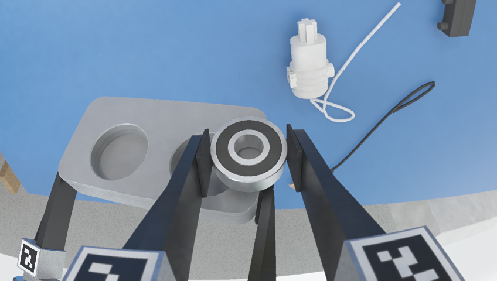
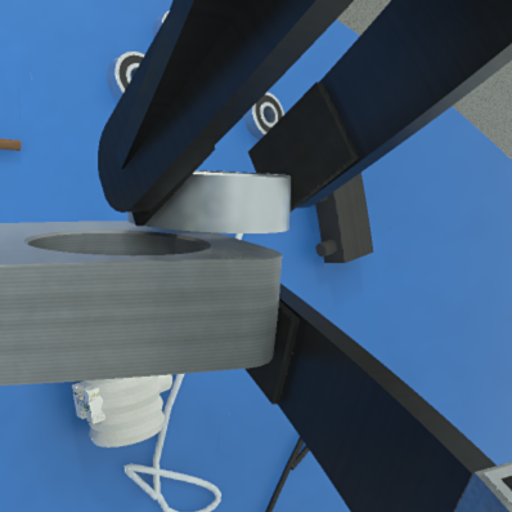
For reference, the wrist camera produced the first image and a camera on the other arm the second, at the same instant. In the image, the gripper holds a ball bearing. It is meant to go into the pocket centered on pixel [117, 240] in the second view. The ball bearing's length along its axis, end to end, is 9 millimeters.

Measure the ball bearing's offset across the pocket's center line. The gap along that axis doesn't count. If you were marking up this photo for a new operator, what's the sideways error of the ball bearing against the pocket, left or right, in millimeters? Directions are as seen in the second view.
Right, 15.4 mm
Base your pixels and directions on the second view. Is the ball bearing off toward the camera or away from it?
away
